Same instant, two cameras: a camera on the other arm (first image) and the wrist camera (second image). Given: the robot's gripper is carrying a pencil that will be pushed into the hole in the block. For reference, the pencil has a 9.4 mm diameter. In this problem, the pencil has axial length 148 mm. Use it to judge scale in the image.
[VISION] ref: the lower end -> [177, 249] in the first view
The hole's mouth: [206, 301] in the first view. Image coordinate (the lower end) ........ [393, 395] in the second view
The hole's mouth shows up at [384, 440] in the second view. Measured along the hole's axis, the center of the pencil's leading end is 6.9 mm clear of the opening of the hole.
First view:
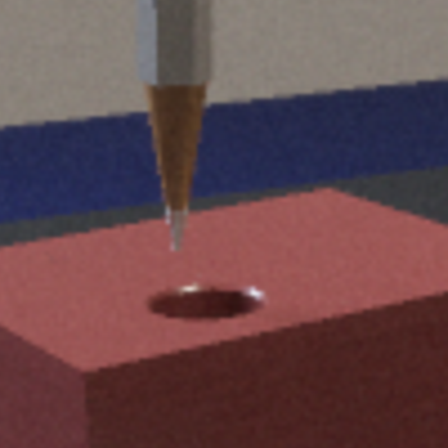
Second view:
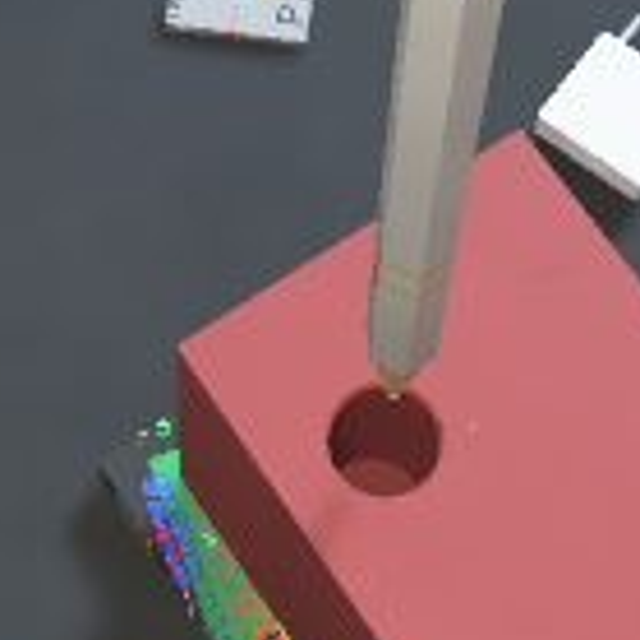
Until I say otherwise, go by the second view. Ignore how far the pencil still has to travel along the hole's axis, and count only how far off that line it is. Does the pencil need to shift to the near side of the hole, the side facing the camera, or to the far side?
near
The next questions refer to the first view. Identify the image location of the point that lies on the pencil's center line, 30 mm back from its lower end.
[175, 10]
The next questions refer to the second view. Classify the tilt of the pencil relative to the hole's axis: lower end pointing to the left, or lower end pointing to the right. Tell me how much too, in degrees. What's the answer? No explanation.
Right, 0.9°
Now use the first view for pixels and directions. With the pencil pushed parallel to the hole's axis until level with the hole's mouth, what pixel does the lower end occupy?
[179, 300]
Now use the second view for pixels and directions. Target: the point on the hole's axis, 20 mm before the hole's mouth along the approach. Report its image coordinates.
[395, 387]
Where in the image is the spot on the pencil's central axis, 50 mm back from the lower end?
[413, 254]
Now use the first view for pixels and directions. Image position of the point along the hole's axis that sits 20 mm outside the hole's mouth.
[201, 148]
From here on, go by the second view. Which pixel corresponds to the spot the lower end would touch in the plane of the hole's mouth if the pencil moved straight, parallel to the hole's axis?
[389, 413]
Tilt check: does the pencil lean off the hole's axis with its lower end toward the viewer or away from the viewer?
Away
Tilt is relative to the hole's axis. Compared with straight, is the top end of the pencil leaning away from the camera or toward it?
Toward
